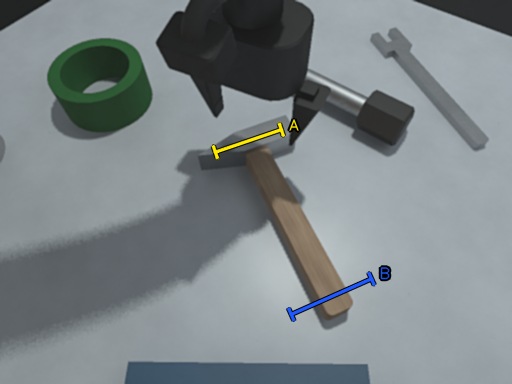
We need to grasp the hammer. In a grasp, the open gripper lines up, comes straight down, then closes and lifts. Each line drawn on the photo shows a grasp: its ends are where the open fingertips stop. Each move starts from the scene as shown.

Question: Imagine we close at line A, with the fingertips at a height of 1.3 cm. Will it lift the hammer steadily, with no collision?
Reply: No

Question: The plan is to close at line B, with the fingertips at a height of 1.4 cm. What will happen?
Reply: It swings in the fingers, since they grip too far from its center of mass.
